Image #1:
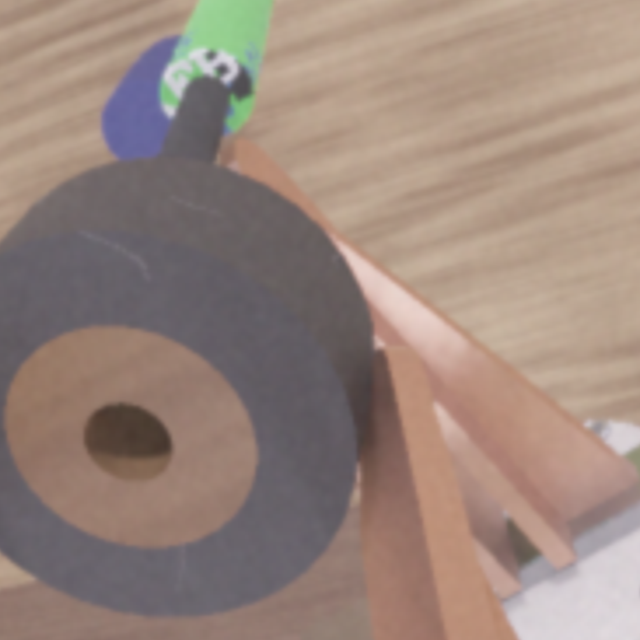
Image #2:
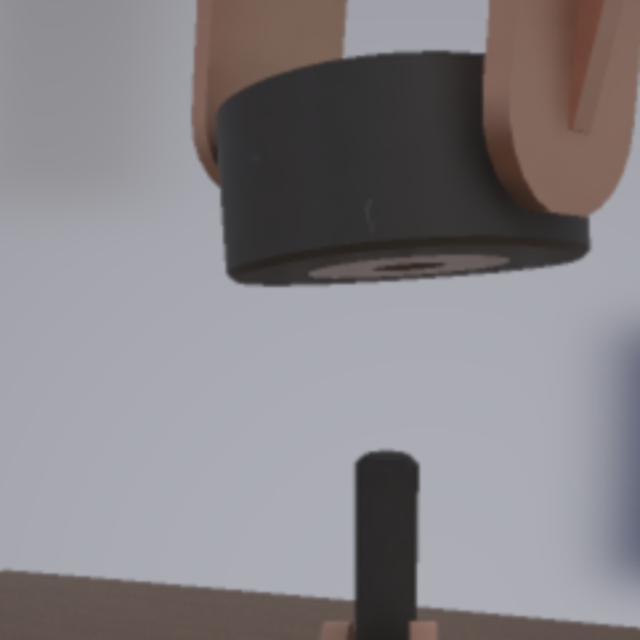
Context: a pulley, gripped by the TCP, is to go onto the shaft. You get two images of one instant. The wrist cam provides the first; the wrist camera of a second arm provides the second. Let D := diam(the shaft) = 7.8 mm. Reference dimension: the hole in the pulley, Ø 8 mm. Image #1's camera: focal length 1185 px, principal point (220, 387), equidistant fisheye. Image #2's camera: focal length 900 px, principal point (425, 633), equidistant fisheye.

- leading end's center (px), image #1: (177, 343)
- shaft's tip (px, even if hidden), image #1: (162, 237)
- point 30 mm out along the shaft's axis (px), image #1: (122, 367)
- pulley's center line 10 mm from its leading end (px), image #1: (152, 393)
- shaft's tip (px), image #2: (386, 455)
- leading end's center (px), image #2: (409, 267)
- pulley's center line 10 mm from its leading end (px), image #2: (402, 179)
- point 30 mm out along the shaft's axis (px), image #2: (390, 199)
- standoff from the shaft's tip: 22.2 mm
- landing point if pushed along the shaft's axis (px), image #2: (405, 462)
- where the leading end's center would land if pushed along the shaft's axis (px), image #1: (199, 250)
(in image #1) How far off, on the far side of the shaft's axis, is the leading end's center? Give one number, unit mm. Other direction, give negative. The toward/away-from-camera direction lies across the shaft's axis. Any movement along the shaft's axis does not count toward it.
0.4
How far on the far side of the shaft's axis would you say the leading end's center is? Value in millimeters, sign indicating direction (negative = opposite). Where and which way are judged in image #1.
0.4
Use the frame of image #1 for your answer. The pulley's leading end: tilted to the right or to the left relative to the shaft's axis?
right
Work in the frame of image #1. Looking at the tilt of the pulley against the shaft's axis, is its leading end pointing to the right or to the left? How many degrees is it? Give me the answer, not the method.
6.9 degrees right
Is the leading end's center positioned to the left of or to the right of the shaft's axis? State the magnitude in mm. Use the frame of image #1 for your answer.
4.5 mm right
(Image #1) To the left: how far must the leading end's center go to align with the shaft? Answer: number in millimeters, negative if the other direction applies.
4.5
